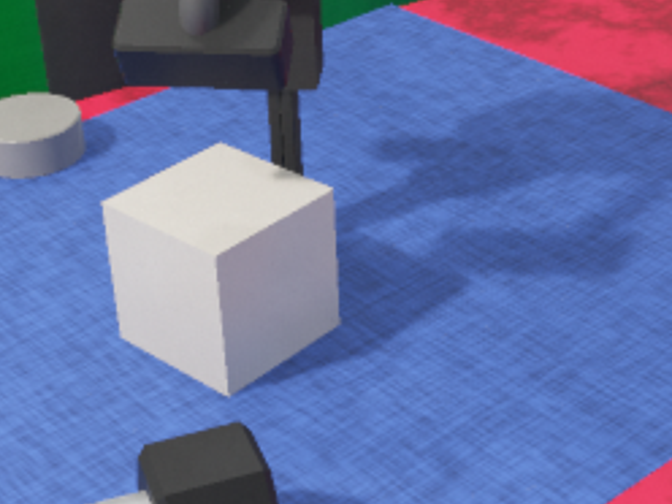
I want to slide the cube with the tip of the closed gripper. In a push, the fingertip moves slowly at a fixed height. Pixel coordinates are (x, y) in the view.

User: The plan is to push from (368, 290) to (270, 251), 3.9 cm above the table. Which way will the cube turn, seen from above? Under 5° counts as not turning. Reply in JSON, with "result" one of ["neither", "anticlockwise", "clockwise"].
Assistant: {"result": "anticlockwise"}
